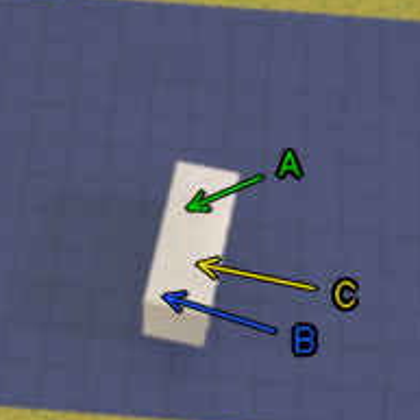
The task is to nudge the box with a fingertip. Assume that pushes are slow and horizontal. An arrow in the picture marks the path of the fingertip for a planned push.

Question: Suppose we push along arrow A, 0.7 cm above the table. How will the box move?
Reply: It slides, and turns counterclockwise by about 20° (seen from above).
